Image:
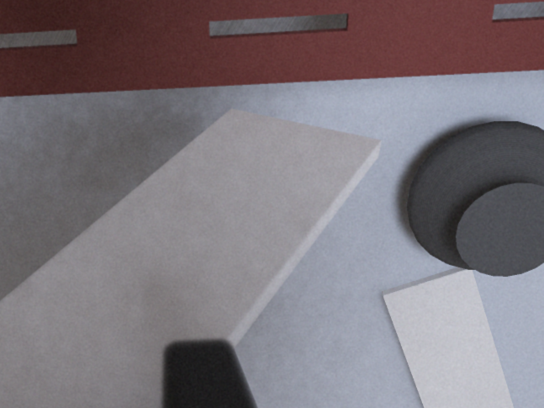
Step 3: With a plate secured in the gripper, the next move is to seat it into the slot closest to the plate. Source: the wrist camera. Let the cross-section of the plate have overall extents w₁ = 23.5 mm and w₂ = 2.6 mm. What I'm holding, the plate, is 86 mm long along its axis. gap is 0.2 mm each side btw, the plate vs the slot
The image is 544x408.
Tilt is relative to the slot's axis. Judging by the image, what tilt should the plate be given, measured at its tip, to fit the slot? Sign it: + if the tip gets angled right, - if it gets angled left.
-24.7°
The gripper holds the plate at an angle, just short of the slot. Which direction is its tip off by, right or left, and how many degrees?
Right, 24.7 degrees
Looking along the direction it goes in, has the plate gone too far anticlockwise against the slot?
No
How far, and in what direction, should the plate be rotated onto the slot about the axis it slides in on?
5.0 degrees counterclockwise
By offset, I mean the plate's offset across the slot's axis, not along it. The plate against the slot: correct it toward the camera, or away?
toward the camera
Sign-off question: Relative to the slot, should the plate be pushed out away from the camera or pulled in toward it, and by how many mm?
In toward the camera, 8.5 mm
